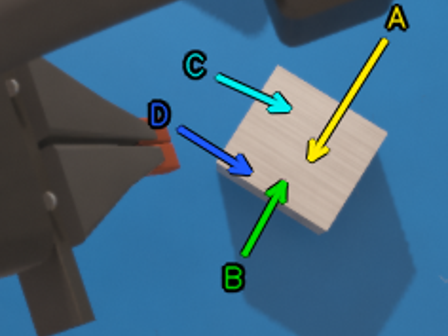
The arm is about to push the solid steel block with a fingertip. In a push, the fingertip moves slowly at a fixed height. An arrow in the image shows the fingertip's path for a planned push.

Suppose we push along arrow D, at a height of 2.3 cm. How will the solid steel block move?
It slides, and turns counterclockwise by about 25° (seen from above).
